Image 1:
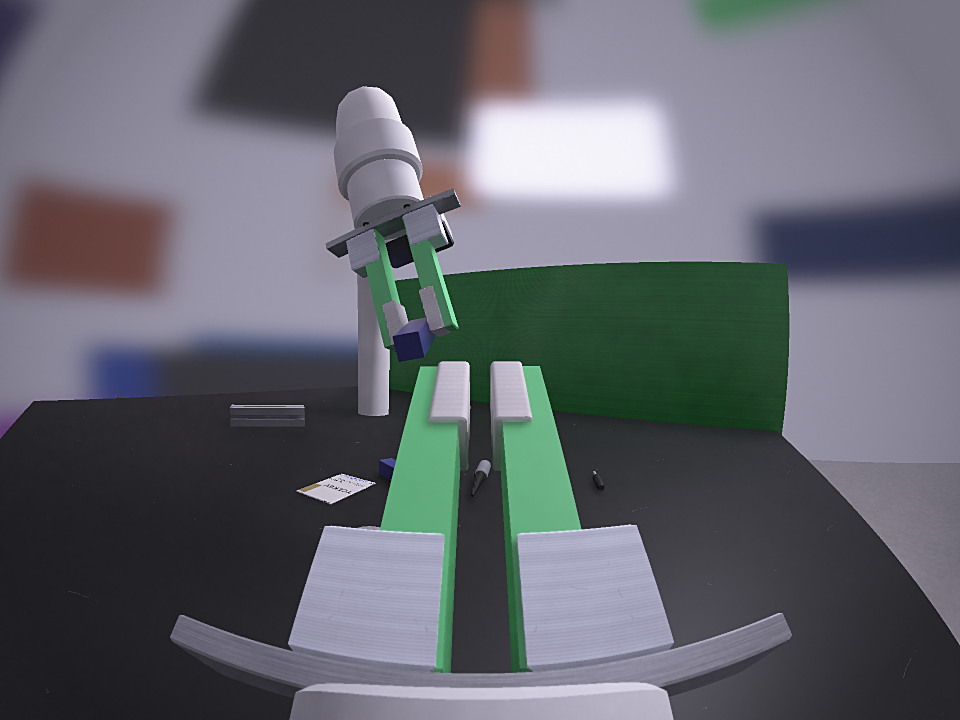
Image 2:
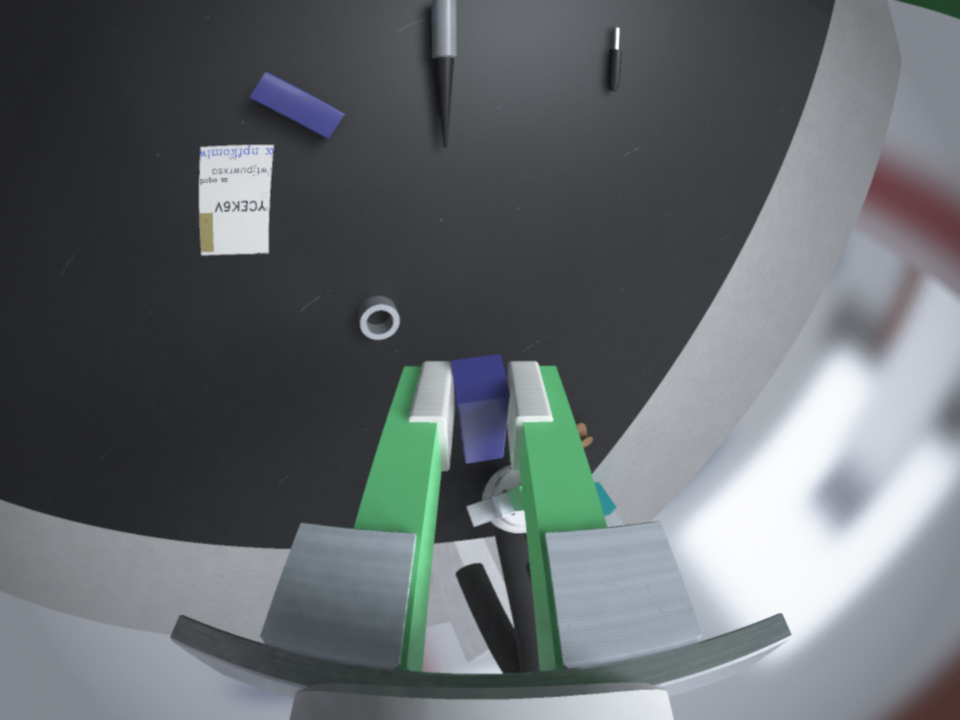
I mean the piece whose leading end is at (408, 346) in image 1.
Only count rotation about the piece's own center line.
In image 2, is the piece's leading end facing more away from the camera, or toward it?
away

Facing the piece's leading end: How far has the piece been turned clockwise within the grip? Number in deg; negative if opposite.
9

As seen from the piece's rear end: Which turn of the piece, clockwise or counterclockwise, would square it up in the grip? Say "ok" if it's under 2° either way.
clockwise
